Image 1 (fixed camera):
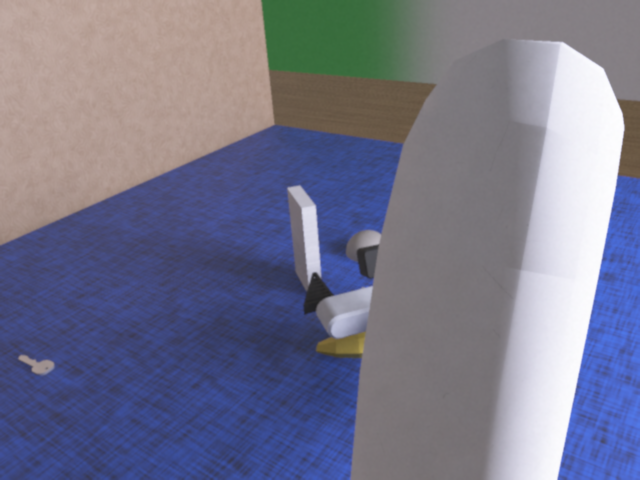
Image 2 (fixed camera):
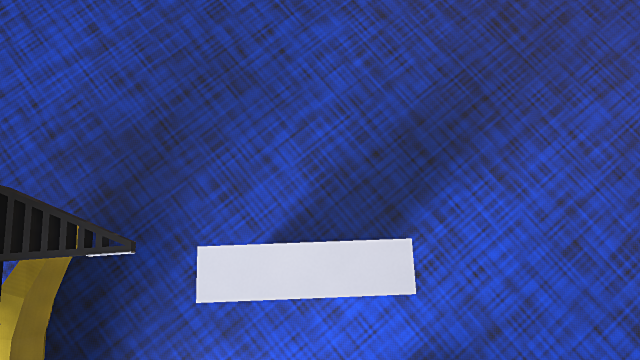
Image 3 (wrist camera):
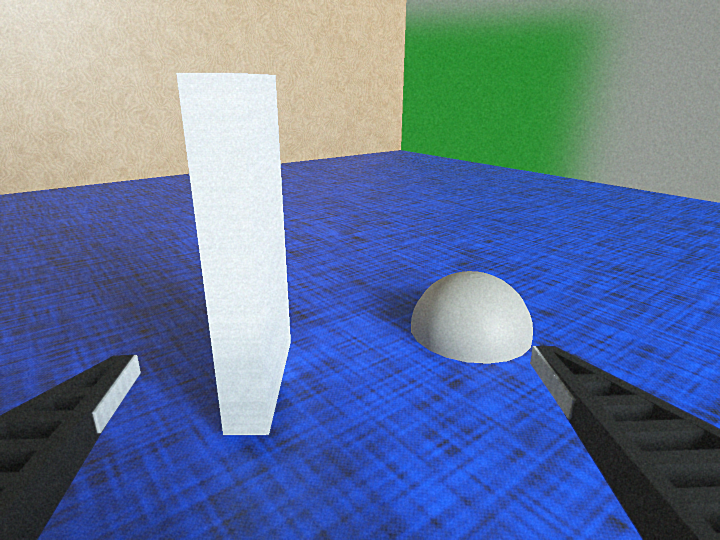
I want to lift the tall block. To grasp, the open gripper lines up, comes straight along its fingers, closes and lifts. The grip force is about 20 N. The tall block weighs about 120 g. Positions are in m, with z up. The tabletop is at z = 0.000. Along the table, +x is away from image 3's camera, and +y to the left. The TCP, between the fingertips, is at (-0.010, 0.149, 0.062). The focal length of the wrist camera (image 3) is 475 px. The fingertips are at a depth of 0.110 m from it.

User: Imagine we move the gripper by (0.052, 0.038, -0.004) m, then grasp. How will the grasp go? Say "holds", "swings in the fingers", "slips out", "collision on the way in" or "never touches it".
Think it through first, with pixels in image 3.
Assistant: Open fingertips: (92, 286) and (366, 282)
Their height above the table: 0.058 m
Way in: clear.
The fingers overlap it by 0.007 m from their tips.
Width at the pads: 0.016 m
Once gripped, the pads press on it head-on.
Weight: about 120 g
Center of mass: (250, 247)
The pads can hold that.
Answer: holds
